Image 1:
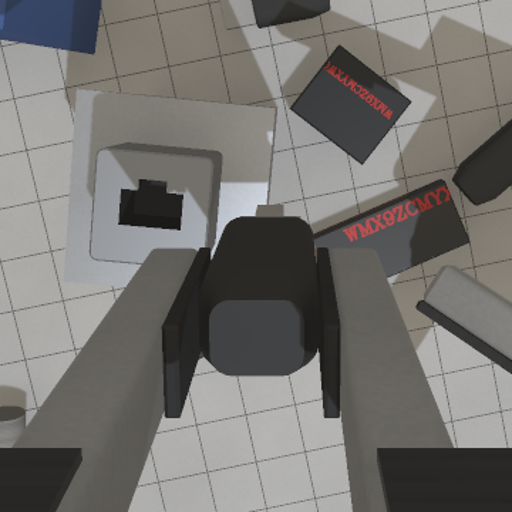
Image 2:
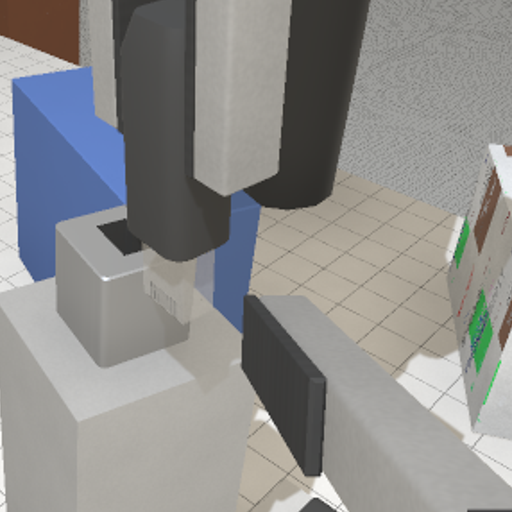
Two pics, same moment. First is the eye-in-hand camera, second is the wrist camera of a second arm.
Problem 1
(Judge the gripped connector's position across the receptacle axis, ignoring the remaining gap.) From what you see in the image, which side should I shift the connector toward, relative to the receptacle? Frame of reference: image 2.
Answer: The left

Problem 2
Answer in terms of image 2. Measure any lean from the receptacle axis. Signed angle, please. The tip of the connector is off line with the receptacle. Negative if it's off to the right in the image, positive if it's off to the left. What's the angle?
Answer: -4°

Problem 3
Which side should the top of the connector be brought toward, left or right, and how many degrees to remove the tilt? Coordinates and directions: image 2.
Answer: Right, 4°

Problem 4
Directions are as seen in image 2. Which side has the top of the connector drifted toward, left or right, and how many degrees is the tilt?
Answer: Left, 4°

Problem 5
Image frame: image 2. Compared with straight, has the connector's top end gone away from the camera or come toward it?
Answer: Toward

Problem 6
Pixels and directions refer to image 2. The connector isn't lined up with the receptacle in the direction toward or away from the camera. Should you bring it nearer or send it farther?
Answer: Farther

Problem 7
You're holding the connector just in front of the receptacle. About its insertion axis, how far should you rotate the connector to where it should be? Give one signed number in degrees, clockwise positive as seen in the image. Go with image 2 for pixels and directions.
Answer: +6°
